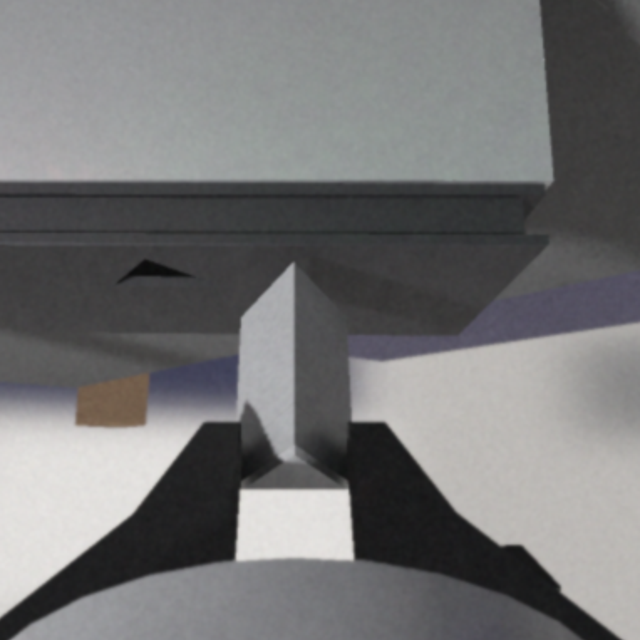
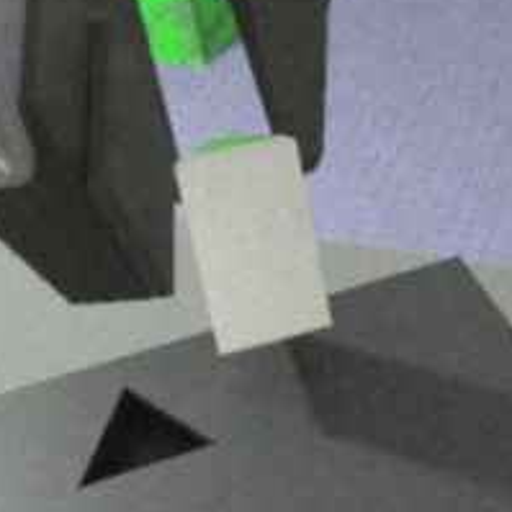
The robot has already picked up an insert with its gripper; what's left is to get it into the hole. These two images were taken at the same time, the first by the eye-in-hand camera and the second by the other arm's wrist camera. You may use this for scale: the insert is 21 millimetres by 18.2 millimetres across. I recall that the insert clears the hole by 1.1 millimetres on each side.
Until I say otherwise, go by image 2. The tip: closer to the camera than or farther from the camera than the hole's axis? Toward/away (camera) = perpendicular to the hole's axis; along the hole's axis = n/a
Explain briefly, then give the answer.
Image 2: tip at [270, 333], hole at [139, 437]
Image 1: tip at [293, 296], hole at [160, 278]
Let g be the gap along the axis, d the offset away from image 2's camera, and s the offset to the right in image 2
s ≈ 27.5 mm
In image 2 it looks 10.4 mm out along the axis: 0.7 g + 0.71 d - 0.08 s = 10.4
In image 1 it looks 1.9 mm out along the axis: 0.97 g - 0.25 d - 0.04 s = 1.9
Solving: g = 6.1 mm, d = 11.7 mm
Answer: Farther

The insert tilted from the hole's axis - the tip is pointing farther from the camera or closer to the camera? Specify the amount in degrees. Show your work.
If it were straight, the insert would be seen about 48° from end-on
It's seen about 69° from end-on
Its tail end leans 69 - 48 = 21° farther from the camera, so its tip points closer to the camera
Answer: Closer, 21°
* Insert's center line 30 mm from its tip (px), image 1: [294, 441]
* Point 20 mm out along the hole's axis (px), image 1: [154, 373]
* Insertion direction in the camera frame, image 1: [0.02, -0.97, 0.24]
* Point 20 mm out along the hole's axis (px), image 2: [112, 357]
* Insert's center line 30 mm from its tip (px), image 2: [236, 178]
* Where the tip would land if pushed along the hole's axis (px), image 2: [274, 356]
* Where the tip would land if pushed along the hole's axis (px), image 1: [294, 266]

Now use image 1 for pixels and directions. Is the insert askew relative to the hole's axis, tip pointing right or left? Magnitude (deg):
Right, 1°

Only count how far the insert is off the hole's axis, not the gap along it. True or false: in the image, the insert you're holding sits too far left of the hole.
False

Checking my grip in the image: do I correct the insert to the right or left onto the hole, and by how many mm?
Left, 26.8 mm
